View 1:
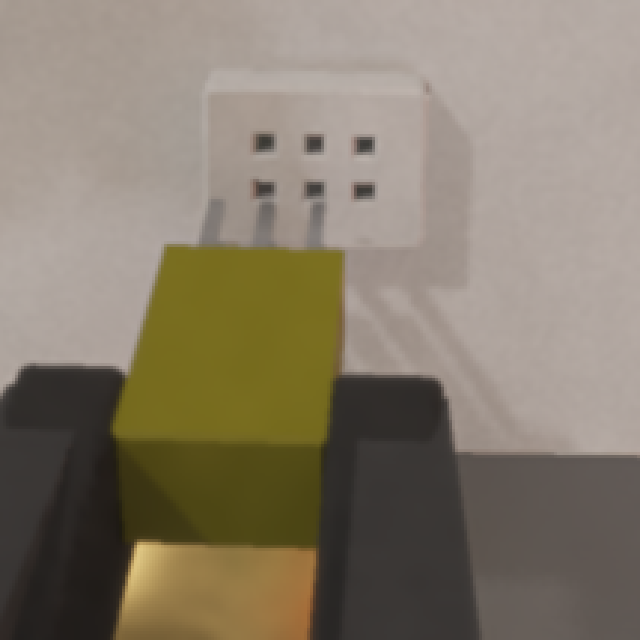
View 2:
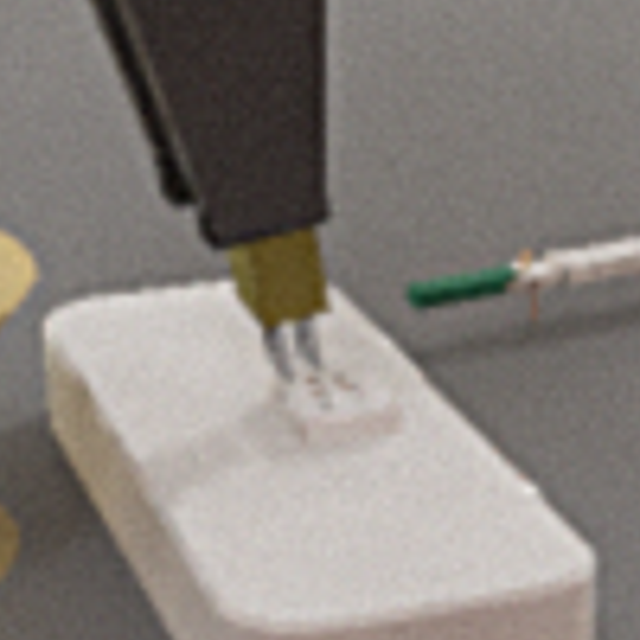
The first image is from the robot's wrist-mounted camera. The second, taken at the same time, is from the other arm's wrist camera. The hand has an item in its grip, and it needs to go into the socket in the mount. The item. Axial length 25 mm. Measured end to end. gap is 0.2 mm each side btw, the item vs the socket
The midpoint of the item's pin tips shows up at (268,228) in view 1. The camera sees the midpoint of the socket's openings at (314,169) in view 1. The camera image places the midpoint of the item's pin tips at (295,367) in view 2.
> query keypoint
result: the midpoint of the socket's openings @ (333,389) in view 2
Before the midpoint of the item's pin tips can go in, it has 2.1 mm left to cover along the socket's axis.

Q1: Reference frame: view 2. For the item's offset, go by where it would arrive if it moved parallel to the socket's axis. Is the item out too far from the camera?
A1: Yes
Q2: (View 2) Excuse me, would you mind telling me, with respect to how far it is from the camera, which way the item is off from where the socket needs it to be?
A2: Too far from the camera
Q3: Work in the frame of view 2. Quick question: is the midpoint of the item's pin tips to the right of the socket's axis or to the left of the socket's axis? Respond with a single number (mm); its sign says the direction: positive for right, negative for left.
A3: -4.2
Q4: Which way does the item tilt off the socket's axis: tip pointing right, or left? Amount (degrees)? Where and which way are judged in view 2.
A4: 8° right
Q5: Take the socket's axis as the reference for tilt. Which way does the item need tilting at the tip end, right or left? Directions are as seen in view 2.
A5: Left
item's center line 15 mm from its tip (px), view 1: (242,372)
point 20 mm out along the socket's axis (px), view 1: (295,314)
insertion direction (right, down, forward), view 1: [0.00, -0.26, 0.97]
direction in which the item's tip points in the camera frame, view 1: [0.02, -0.40, 0.92]
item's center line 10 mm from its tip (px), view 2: (279,286)
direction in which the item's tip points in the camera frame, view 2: [0.15, 0.89, 0.42]
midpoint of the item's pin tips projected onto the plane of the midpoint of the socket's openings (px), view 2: (296,384)
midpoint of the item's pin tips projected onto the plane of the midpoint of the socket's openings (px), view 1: (271,214)
